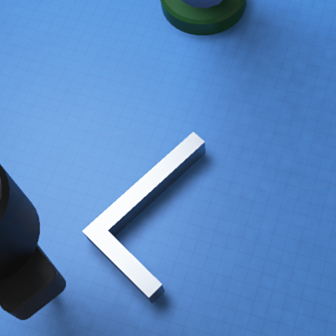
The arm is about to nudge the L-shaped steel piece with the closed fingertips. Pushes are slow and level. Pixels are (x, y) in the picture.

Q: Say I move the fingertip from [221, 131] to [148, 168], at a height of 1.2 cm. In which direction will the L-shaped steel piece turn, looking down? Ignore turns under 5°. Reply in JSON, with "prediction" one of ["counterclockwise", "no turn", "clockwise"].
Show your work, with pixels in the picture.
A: In the picture, it goes mostly left.
The center of mass is at [141, 214].
The push's line passes above the center of mass.
Pushing left, above the center of mass, turns it counterclockwise.
Answer: {"prediction": "counterclockwise"}
